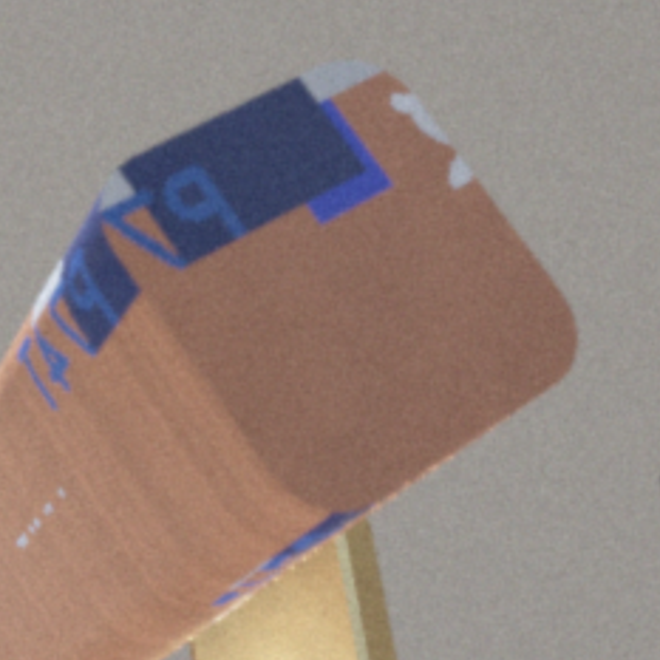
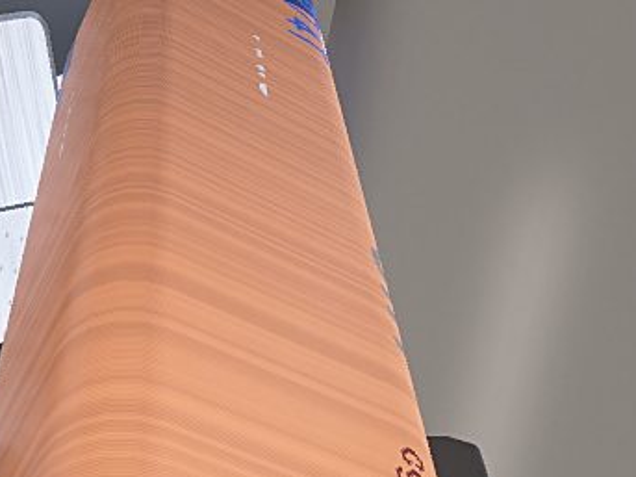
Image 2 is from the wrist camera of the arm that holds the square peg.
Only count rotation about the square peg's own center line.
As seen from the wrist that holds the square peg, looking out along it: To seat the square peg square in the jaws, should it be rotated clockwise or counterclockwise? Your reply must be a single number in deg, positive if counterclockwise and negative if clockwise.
27.7
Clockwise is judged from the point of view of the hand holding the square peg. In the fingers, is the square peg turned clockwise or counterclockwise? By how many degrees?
clockwise, 27.7°
